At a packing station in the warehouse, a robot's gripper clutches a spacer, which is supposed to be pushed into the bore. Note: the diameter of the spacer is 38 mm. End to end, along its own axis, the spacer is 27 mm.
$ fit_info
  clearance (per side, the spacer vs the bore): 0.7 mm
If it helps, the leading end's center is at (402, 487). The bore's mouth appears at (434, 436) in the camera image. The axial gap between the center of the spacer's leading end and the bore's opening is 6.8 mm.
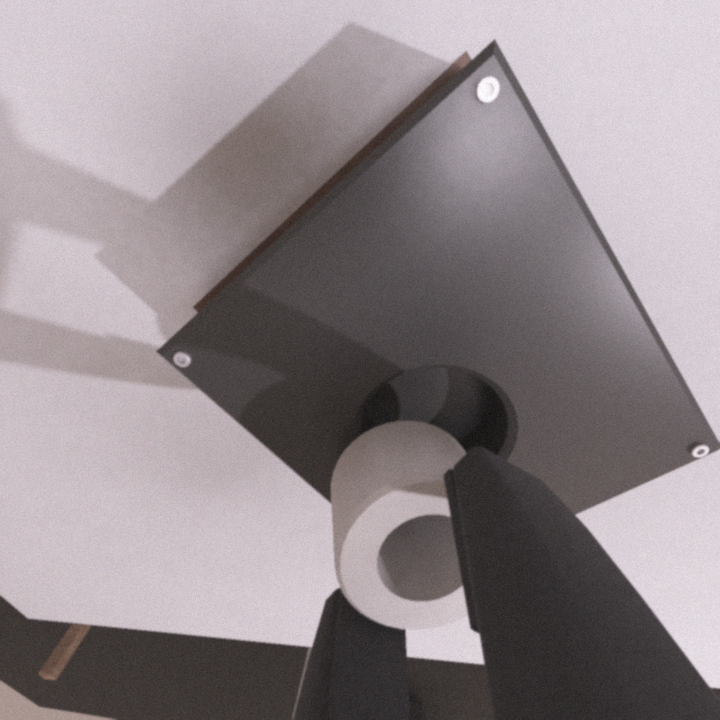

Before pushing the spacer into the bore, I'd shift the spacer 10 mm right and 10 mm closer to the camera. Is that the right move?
No. Swing the spacer's tail end 10° left and 12° farther from the camera, pivoting on its leading end. Then make that move, and slide it straight in.
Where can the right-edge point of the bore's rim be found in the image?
(510, 429)
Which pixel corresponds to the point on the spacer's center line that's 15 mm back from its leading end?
(415, 523)
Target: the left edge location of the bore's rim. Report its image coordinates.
(361, 443)
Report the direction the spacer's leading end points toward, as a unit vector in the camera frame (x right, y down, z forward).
[-0.10, -0.25, 0.96]
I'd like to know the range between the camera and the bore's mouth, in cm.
11.3 cm
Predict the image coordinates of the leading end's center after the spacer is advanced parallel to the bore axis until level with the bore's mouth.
(401, 469)
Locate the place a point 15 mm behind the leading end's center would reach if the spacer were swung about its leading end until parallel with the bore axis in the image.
(405, 534)
